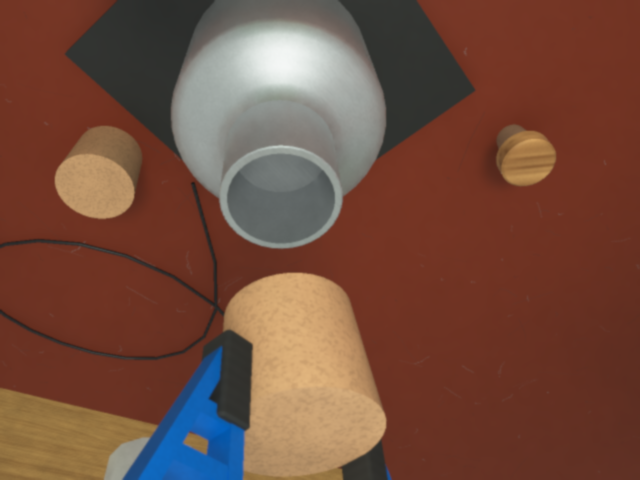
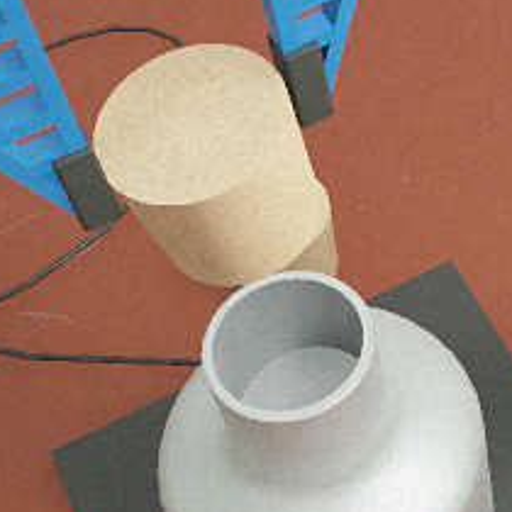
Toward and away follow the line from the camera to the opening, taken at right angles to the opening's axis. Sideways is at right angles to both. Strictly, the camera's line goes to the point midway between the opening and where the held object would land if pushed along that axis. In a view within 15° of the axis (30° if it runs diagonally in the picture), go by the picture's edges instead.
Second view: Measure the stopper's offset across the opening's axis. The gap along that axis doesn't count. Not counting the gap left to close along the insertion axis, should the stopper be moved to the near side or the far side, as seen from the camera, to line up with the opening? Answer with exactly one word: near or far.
far
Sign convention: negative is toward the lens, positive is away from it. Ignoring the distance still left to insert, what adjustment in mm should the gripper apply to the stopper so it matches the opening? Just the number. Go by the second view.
1.0
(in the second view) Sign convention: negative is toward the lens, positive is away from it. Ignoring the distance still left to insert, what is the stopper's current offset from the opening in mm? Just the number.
-1.0
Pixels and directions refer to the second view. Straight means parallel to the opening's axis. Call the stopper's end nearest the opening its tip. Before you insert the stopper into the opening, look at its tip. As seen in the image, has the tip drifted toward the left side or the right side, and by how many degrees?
The right side, 6 degrees
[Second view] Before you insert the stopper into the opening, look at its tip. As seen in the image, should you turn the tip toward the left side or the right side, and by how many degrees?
The left side, 6 degrees
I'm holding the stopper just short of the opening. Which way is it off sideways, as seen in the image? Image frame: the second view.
Left.
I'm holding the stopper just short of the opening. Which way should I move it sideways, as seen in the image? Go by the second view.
Right.
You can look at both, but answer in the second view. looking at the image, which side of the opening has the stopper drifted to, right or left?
left
